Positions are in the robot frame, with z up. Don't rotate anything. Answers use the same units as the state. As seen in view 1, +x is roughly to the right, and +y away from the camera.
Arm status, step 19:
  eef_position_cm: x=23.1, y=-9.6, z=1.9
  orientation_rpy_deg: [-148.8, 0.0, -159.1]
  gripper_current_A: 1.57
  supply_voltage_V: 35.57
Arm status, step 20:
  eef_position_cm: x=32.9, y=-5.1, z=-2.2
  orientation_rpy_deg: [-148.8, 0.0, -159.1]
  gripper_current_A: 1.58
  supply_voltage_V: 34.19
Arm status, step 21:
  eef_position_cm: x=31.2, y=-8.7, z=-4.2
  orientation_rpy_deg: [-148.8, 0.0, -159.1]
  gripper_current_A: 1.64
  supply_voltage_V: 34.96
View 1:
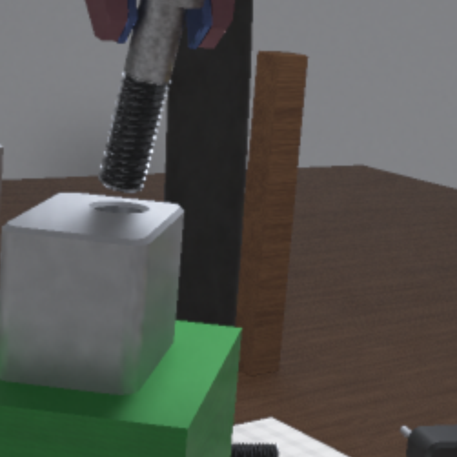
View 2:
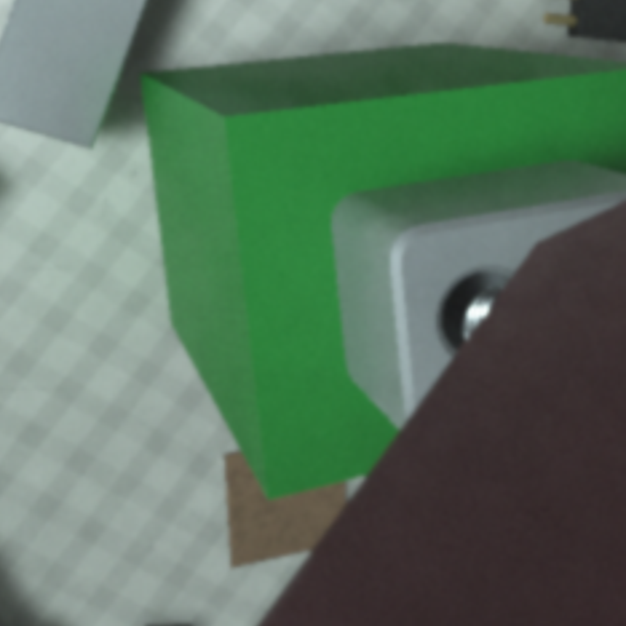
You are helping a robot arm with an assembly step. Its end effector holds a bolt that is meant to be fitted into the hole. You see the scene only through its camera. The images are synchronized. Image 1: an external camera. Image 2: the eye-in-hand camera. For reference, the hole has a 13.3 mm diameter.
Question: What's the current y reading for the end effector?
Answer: -8.7 cm
